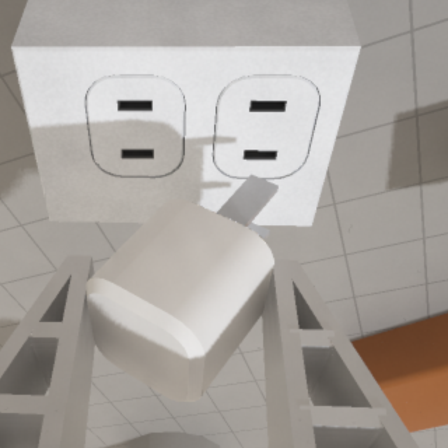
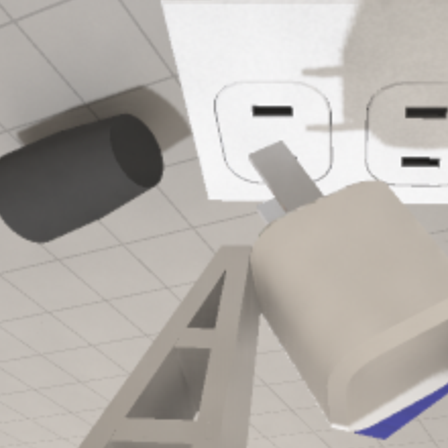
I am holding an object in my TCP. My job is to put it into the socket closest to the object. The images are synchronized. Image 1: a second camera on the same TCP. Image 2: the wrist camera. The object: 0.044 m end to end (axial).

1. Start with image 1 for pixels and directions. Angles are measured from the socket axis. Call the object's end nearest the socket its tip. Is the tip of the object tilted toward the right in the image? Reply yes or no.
yes
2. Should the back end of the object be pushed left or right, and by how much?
Right, 32°
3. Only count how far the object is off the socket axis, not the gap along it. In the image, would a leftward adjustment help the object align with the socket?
No
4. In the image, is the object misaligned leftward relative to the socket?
Yes
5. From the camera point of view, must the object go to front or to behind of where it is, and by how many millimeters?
To front, 6 mm
